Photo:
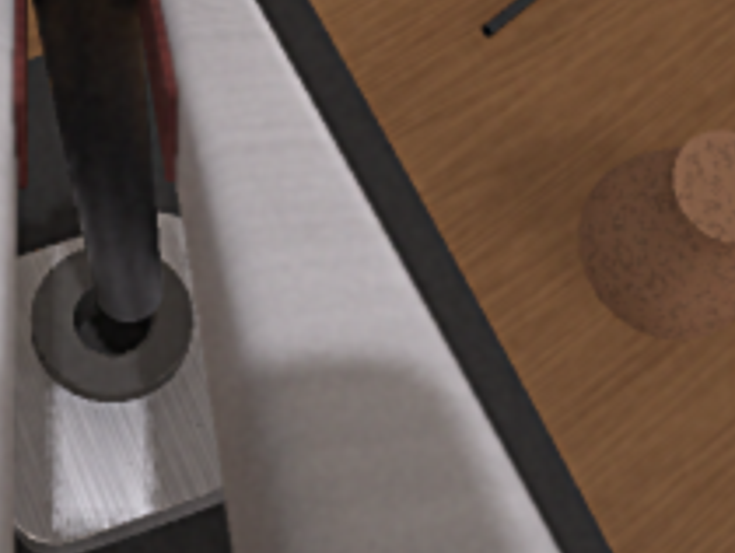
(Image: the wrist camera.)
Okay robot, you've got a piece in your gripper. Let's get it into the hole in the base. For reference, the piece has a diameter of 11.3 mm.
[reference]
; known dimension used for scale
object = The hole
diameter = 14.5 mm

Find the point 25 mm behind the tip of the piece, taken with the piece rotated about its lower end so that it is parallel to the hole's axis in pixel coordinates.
[136, 235]
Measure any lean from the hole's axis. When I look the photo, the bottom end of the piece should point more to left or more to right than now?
left
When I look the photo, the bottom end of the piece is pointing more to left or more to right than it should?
right
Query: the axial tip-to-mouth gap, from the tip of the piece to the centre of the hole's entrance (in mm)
21.3
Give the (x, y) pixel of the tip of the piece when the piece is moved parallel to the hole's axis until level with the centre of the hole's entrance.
[124, 329]
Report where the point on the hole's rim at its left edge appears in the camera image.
[73, 312]
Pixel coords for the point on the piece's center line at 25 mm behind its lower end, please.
[121, 234]
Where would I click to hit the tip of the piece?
[129, 290]
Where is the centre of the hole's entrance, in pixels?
[112, 316]
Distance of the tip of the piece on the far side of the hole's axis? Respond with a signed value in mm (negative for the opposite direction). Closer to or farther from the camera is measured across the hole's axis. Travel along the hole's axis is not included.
-2.2
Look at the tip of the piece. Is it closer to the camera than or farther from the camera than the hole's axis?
closer
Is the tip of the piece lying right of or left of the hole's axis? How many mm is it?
2.5 mm right
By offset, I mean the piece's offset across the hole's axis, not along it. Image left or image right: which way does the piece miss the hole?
Image right
